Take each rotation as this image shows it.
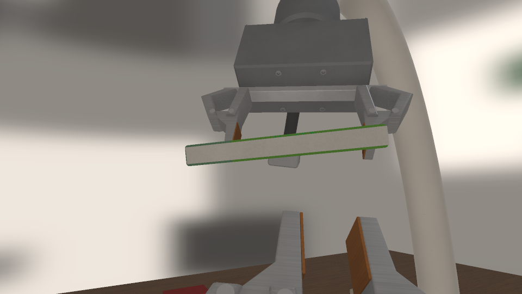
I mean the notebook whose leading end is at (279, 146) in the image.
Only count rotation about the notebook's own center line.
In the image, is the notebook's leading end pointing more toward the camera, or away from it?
toward
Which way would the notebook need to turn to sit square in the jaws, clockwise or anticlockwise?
clockwise
